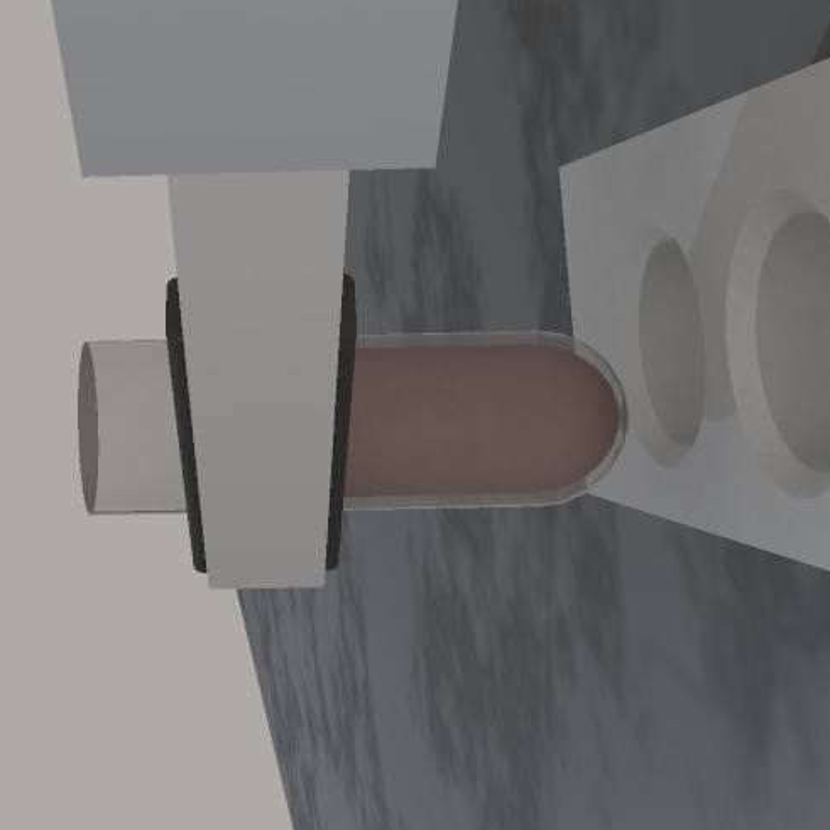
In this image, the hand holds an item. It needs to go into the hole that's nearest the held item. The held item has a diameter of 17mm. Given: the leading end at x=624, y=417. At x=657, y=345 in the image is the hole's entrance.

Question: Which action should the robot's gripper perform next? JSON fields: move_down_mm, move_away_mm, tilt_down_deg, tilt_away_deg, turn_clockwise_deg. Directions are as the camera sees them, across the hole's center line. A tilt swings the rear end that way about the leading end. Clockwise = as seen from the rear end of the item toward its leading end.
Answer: {"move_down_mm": -6.6, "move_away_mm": 3.5, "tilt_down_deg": 5, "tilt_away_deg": -5, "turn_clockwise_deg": 0}
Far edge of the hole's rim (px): x=622, y=351
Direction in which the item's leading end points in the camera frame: [1.00, -0.02, -0.03]
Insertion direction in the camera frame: [0.99, -0.12, 0.05]
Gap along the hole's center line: 5.2 mm
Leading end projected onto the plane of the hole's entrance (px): x=676, y=410
